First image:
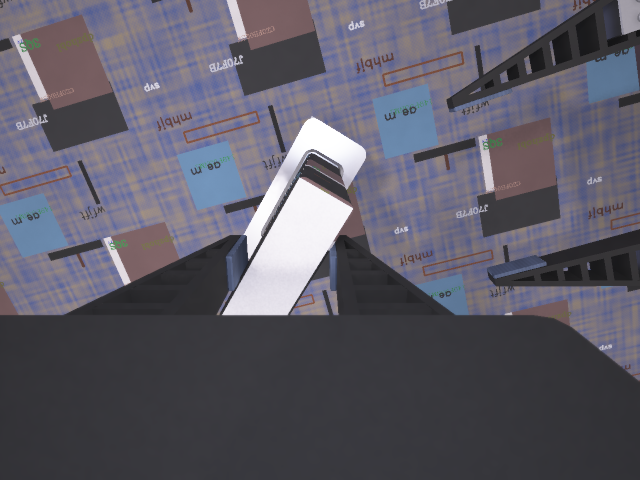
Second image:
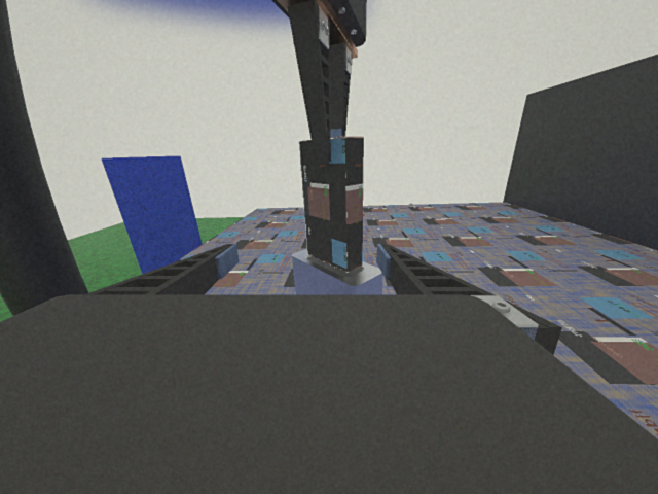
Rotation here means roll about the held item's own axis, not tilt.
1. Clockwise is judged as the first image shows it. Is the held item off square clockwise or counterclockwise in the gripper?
Clockwise
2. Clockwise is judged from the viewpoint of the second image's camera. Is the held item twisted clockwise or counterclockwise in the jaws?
Clockwise
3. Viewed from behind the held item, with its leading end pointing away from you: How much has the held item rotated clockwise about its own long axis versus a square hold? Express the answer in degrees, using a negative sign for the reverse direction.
30
